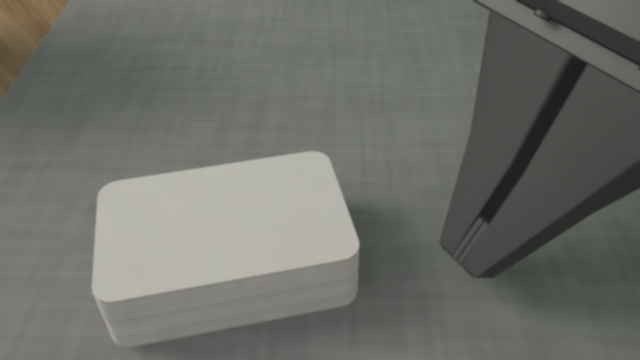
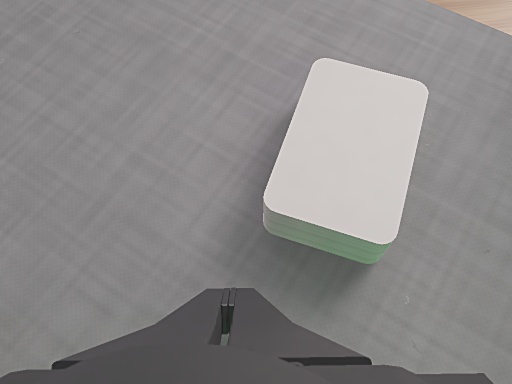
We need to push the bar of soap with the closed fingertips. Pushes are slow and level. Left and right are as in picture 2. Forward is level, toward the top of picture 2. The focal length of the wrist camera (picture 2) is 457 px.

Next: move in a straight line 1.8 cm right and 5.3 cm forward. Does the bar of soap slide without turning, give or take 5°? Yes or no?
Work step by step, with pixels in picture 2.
The push goes from (230, 301) to (277, 173).
In picture 2, it goes mostly up.
The center of mass is at (345, 156).
The push's line passes left of the center of mass.
Pushing up, left of the center of mass, turns it clockwise.
Answer: No
